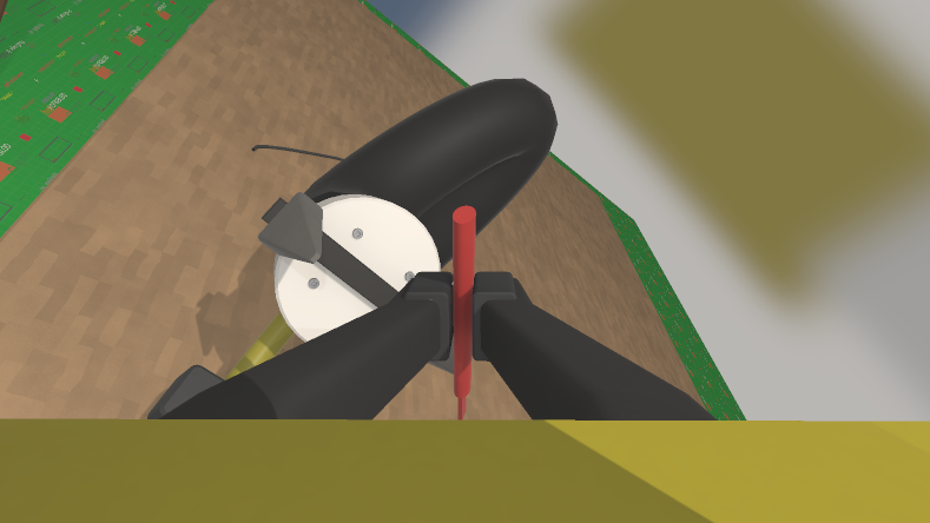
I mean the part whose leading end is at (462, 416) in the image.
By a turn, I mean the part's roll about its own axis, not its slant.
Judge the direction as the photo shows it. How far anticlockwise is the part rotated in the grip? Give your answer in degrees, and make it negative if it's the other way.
-15.9
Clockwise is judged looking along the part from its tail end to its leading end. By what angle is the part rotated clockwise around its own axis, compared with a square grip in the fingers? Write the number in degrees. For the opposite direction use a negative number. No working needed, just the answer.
15.9
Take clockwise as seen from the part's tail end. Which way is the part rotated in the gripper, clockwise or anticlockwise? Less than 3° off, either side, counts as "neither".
clockwise
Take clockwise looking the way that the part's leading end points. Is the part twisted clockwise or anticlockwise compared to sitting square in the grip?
clockwise
